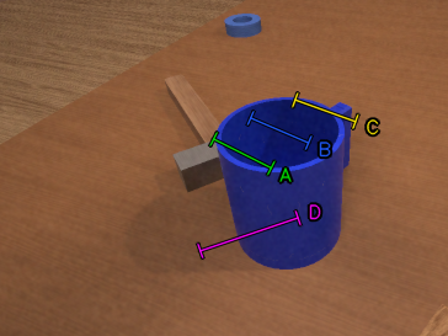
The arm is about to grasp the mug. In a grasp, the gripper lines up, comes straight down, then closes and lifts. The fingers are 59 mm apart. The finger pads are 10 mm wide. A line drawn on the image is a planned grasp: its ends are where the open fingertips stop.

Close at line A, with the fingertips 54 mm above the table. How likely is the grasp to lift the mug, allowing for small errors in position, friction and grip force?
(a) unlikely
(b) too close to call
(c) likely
c
